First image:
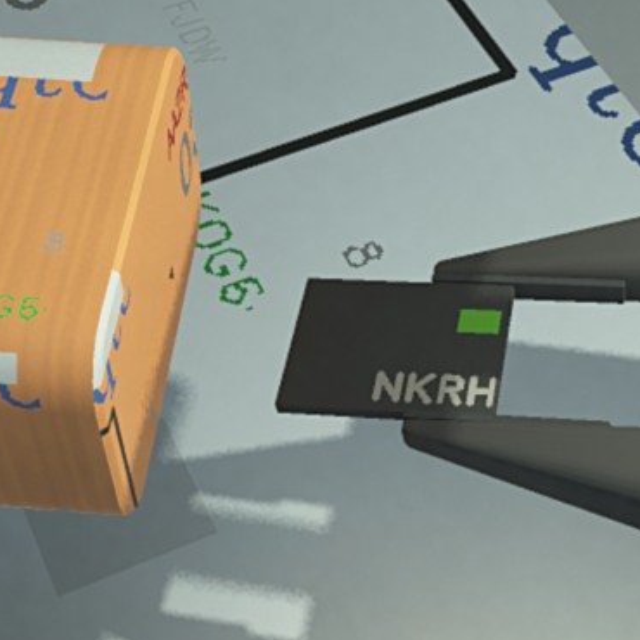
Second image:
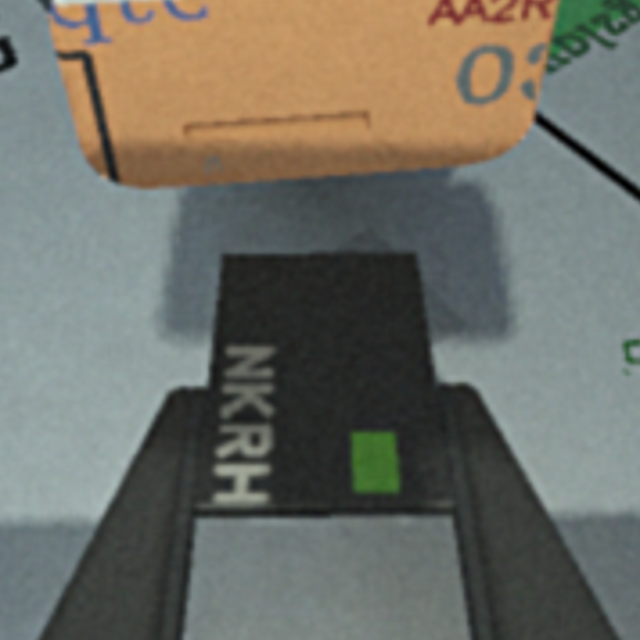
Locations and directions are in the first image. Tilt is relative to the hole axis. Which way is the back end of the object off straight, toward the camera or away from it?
Toward the camera, by 10°.
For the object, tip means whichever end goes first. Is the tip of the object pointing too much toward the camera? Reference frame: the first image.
No
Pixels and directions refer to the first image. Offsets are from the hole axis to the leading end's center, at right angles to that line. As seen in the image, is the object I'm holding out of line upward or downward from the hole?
upward
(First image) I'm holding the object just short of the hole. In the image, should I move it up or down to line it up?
down
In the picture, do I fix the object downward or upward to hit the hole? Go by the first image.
Fix it downward in the picture.
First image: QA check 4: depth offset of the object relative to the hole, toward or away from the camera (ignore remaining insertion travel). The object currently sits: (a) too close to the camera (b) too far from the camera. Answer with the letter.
b
